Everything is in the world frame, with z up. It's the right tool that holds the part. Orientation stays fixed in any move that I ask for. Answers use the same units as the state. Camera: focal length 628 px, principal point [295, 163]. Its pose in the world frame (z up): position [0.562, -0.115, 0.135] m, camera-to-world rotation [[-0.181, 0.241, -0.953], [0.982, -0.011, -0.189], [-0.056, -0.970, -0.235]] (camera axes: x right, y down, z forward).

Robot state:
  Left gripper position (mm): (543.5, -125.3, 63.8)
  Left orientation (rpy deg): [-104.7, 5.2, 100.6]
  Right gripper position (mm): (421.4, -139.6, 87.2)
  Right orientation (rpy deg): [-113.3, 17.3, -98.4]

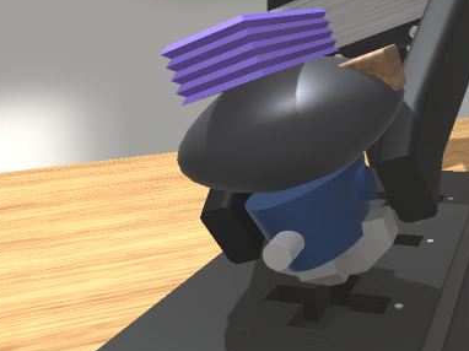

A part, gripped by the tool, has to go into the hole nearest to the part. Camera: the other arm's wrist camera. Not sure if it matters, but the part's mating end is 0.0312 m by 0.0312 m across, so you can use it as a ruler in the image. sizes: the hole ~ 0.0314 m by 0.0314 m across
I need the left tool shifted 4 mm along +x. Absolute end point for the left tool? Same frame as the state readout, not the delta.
(547.5, -125.3, 63.8)

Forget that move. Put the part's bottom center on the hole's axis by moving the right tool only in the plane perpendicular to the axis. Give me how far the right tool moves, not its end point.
(0.6, -4.6, 0.0)

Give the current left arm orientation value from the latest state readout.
[-104.7, 5.2, 100.6]
